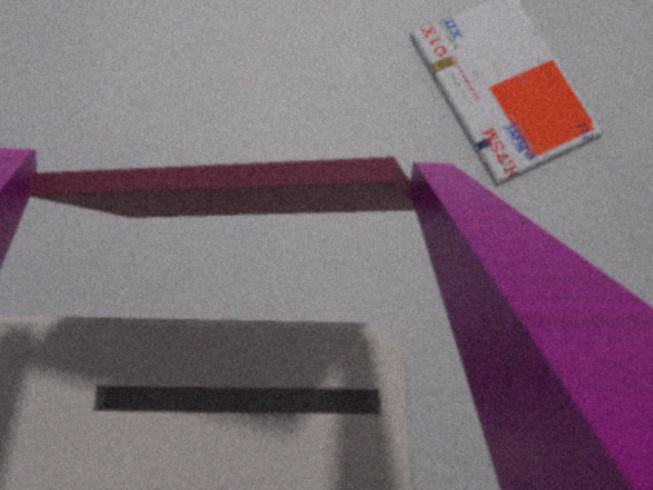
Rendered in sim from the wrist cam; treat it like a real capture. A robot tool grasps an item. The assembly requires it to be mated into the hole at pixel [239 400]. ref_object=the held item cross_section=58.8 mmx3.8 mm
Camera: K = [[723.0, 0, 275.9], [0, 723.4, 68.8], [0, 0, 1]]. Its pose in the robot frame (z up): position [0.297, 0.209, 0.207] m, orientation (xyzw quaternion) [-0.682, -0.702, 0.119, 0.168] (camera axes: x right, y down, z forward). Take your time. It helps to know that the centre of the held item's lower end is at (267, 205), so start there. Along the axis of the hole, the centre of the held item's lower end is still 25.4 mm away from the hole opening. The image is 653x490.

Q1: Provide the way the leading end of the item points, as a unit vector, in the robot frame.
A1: [-0.11, 0.34, -0.94]

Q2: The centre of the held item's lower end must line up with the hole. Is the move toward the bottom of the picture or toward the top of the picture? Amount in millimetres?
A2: 35.7 mm down

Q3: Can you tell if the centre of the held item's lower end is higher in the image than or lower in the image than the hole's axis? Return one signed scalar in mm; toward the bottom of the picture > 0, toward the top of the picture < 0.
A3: -35.7

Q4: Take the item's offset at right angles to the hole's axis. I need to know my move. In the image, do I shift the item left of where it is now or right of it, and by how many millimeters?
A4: Left of it, 4.2 mm

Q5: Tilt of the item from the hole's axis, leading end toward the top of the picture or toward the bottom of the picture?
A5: Up

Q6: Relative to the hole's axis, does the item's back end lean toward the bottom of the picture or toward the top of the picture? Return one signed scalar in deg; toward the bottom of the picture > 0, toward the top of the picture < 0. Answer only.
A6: 6

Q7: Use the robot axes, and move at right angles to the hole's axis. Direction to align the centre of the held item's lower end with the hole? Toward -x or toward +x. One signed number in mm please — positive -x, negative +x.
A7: -35.8

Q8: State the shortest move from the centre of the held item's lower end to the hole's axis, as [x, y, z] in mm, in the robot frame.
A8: [35.8, -3.7, 0.0]

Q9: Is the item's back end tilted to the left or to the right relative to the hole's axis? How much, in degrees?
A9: 20° left

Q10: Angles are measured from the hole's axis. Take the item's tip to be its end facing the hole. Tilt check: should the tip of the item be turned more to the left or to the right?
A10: left
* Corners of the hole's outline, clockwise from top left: (96, 385), (379, 389), (380, 415), (93, 411)
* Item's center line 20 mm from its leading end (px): (235, 192)
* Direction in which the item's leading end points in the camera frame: [0.27, 0.28, 0.92]
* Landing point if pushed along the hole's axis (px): (260, 229)
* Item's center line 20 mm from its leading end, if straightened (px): (274, 179)
